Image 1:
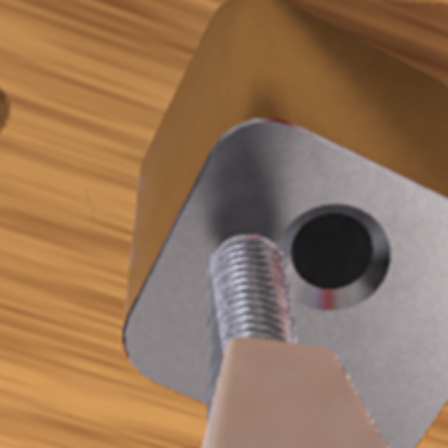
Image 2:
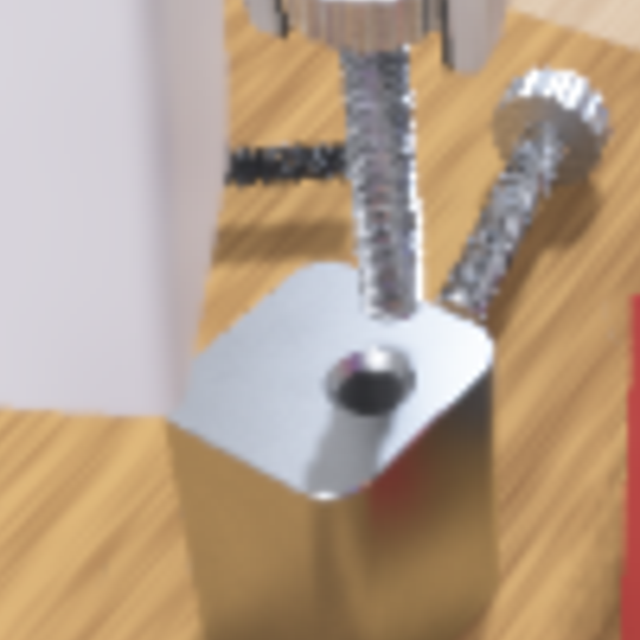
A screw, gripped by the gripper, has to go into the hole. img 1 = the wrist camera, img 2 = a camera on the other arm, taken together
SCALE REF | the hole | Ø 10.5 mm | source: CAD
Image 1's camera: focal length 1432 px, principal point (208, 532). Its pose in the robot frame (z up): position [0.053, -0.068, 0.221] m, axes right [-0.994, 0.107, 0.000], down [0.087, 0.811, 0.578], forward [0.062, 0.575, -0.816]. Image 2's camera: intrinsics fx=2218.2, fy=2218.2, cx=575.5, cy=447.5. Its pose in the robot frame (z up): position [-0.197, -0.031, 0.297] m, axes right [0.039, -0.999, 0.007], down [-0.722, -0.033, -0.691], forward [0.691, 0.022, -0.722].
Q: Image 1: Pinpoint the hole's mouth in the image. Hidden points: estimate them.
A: (333, 258)
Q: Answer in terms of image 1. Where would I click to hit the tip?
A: (247, 270)
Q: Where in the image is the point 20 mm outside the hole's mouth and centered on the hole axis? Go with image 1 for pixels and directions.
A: (345, 332)
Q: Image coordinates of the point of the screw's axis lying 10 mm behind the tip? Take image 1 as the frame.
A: (249, 308)
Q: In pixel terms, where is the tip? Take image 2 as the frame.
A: (392, 303)
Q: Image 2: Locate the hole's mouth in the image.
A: (370, 382)
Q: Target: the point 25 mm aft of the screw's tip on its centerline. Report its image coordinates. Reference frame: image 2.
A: (383, 178)
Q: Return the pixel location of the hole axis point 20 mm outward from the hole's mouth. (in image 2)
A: (362, 286)
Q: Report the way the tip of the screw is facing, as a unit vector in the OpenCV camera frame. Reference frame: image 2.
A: [-0.01, 0.69, 0.72]
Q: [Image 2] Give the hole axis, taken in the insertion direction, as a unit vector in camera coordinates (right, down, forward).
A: [-0.01, 0.69, 0.72]
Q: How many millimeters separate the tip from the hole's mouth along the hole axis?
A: 7.0 mm
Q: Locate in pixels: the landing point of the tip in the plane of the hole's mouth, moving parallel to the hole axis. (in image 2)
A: (394, 335)
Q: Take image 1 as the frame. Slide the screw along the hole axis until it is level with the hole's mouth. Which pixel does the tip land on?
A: (246, 246)
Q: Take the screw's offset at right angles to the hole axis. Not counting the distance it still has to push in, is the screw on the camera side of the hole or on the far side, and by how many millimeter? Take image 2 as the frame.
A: On the far side, 10.1 mm.
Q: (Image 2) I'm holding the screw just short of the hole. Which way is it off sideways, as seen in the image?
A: Right.
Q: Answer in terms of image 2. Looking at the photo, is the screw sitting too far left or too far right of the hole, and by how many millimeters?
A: Too far right, 4.3 mm
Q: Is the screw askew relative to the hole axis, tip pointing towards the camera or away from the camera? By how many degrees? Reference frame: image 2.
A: 0 degrees
